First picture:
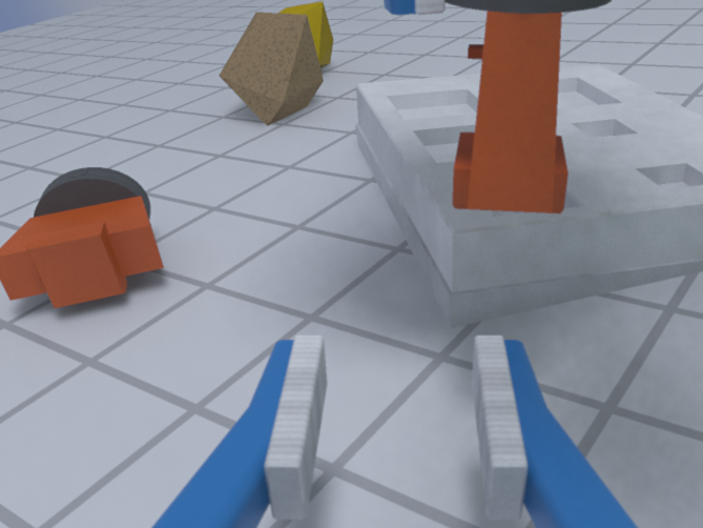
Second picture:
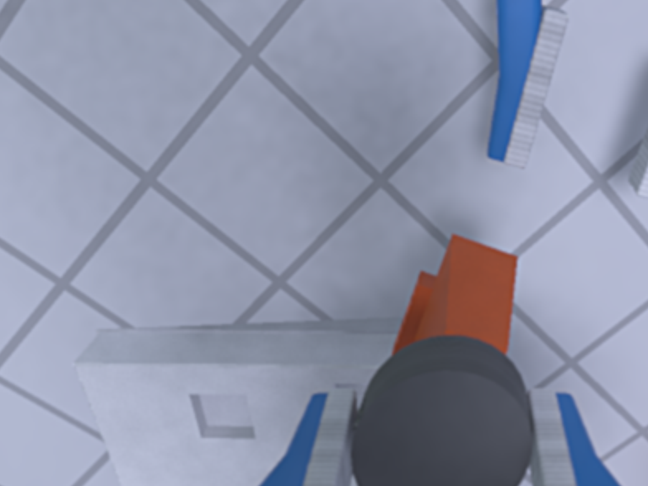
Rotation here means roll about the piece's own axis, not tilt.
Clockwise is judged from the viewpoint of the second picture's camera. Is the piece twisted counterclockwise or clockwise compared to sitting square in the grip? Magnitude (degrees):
clockwise, 20 deg
